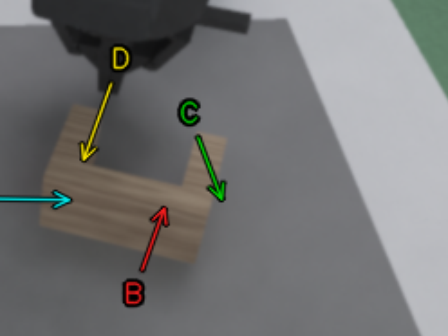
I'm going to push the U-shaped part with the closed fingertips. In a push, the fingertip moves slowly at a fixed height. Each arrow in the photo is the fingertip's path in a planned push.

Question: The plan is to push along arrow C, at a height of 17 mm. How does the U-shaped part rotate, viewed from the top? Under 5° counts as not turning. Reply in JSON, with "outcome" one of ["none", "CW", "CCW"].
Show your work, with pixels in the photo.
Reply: The push goes from (197, 137) to (221, 198).
In the photo, it goes mostly down.
The center of mass is at (129, 190).
The push's line passes right of the center of mass.
Pushing down, right of the center of mass, turns it clockwise.
Answer: {"outcome": "CW"}
